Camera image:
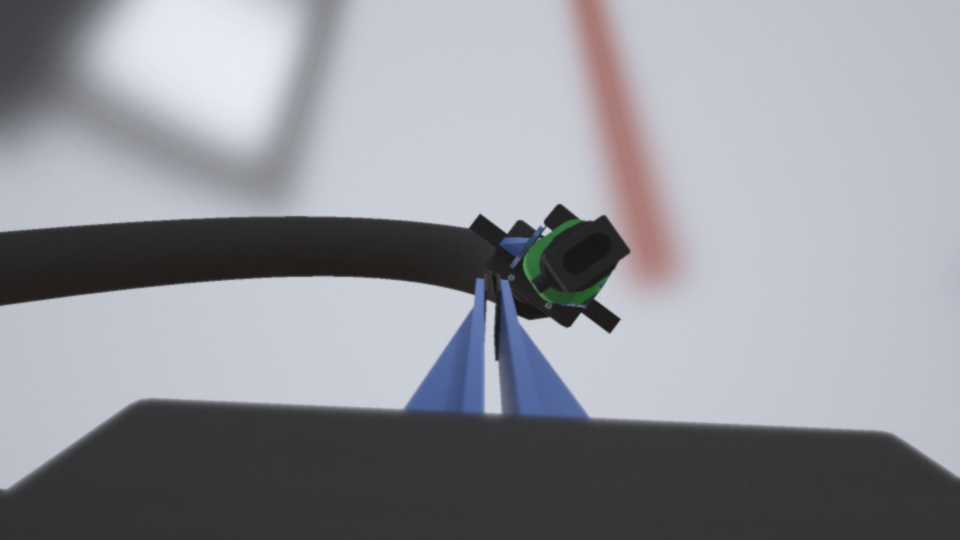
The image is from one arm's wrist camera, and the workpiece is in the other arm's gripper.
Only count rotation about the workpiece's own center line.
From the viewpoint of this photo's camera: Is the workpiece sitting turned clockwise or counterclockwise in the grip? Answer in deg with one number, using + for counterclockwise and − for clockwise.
-18.3
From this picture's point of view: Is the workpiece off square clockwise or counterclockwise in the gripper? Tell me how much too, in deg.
18.3° clockwise
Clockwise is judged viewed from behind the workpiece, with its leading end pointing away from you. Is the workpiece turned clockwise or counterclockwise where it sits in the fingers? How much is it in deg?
18.3° counterclockwise
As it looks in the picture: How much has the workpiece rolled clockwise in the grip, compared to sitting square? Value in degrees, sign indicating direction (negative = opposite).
18.3
